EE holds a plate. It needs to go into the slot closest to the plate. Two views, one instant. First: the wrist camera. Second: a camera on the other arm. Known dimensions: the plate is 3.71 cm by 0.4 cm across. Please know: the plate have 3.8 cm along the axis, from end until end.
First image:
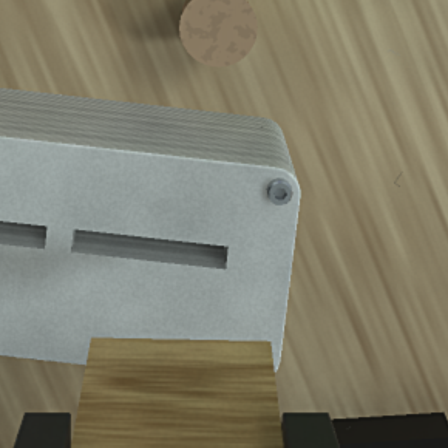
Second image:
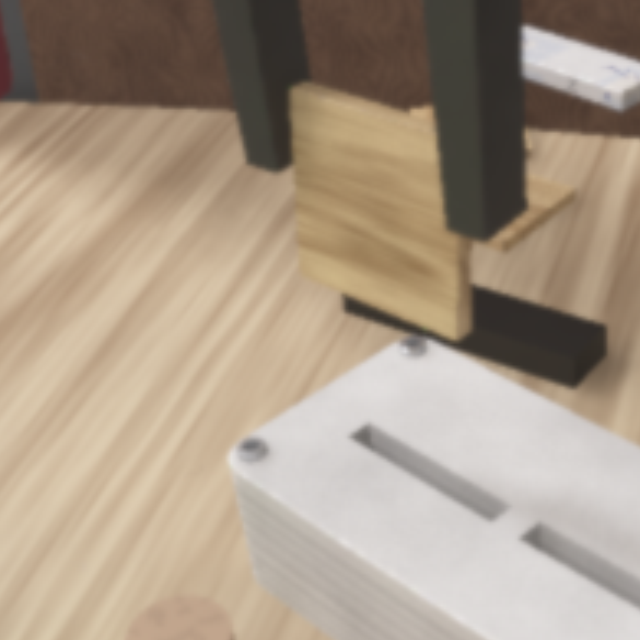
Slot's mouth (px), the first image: (149, 249)
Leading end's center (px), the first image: (180, 347)
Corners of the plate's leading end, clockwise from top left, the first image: (91, 336), (270, 340), (270, 358), (91, 354)
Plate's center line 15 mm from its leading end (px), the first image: (178, 406)
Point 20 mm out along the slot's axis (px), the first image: (146, 298)
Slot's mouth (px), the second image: (426, 470)
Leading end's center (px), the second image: (382, 302)
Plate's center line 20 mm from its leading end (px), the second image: (379, 203)
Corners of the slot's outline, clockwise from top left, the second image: (347, 436), (368, 422), (512, 506), (491, 522)
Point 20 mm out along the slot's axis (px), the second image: (418, 386)
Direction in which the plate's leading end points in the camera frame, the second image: [-0.05, 0.83, 0.56]
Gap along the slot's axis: 35.0 mm
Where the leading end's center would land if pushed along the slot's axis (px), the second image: (398, 453)
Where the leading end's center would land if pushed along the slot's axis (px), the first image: (180, 252)
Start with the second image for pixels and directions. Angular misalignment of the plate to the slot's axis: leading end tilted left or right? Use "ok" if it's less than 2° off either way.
Left
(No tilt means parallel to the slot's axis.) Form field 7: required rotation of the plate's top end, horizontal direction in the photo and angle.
Left, 3.7°
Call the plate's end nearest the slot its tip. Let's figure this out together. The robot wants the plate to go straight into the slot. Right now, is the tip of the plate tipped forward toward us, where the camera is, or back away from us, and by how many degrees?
Forward toward us, 2.0 degrees.
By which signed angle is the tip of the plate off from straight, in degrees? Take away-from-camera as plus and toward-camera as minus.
-2.0°
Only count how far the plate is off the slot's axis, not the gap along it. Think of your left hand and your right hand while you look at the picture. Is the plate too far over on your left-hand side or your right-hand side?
It's too far over on the left-hand side.
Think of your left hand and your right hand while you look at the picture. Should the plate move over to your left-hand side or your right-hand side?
It should move over to the right-hand side.
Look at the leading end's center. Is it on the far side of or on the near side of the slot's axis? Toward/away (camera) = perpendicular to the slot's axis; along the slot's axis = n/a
Far side
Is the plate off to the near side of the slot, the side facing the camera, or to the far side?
far
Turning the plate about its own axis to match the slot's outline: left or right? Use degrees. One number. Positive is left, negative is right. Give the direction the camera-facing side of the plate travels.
6.4
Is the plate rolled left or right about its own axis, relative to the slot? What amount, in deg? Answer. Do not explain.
6.4° right
